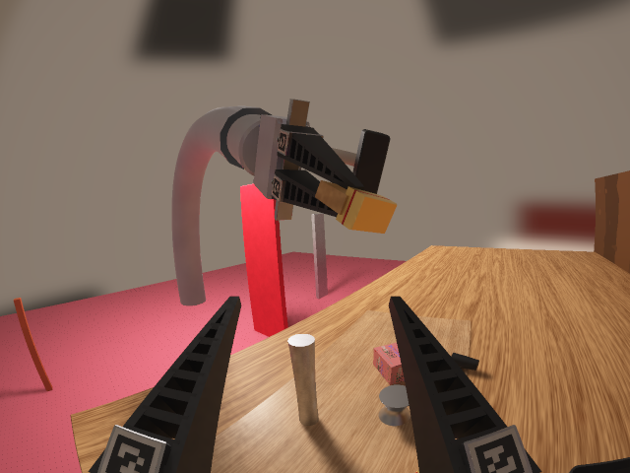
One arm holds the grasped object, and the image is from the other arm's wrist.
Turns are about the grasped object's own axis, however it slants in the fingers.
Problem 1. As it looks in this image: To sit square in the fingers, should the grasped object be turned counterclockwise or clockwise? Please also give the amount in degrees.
Counterclockwise, 11°
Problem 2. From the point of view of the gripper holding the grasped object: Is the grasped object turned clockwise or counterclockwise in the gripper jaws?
Counterclockwise
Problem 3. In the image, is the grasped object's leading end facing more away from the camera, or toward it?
Toward
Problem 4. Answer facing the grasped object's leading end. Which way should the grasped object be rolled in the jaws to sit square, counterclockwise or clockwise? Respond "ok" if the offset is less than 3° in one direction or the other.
Counterclockwise
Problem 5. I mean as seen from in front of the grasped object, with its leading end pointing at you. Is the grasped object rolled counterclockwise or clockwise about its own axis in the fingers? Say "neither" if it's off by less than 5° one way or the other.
Clockwise
